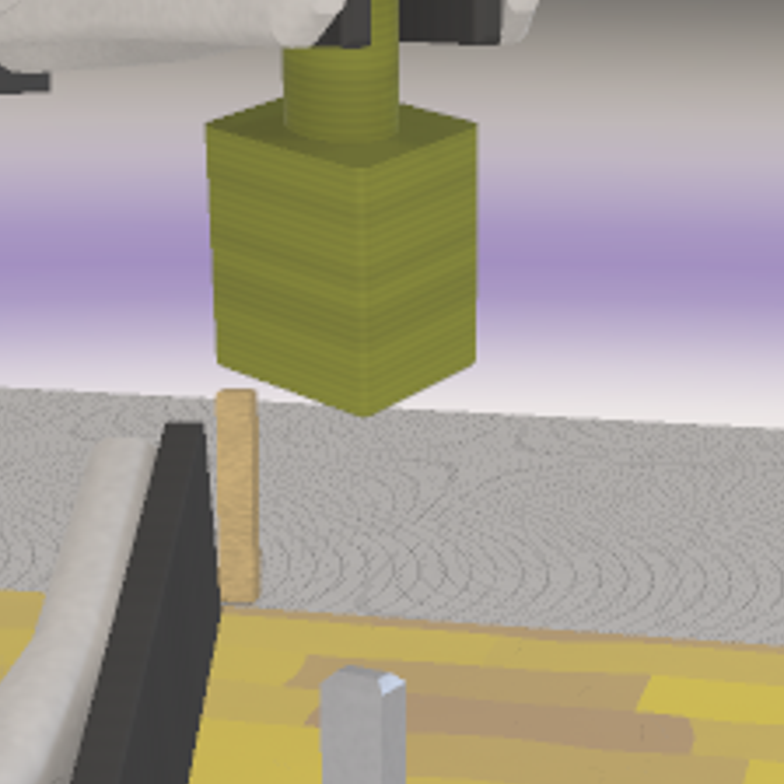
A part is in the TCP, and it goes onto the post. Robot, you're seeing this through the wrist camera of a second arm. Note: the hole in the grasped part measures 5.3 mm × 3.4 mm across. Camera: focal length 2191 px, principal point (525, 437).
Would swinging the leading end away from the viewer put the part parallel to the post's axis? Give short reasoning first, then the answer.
If it were straight, the part would be seen about 80° from end-on
It's seen about 66° from end-on
Its upper end leans 80 - 66 = 14° toward the viewer, so its leading end points away from the viewer
Answer: no
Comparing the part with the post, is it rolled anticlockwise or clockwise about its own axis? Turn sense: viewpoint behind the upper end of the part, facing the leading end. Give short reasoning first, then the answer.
Across its leading end, its midline runs from (272, 338) to (425, 392)
Matched to the post, that would run from (262, 343) to (434, 386)
So it's rolled about 9° clockwise
Answer: clockwise
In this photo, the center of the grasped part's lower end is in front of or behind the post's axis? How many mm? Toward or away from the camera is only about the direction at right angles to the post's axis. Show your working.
Leading end at (346, 364), post at (363, 671)
Gap along the axis ≈ 22.1 mm
Pushed straight on, it lands at (348, 685)
Its miss has a component of 13.1 px toward the viewer
Scale that way ≈ 4.66 px/mm
Offset = 13.1 / 4.66 = 2.8 mm
Answer: 2.8 mm in front
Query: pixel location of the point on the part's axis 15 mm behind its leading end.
(342, 146)
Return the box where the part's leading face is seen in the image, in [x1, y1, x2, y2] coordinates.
[210, 313, 481, 422]
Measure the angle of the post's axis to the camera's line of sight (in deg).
72
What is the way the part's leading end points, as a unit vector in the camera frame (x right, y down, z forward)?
[-0.02, 0.90, 0.44]
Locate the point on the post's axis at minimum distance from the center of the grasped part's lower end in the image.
(362, 357)
